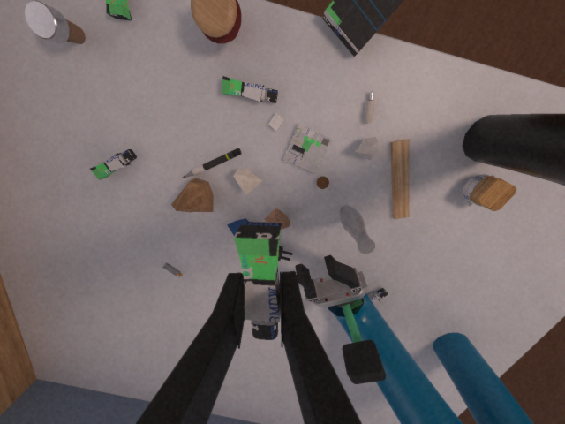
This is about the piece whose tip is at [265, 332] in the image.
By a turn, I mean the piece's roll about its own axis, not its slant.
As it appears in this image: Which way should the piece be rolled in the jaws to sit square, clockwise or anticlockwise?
Anticlockwise
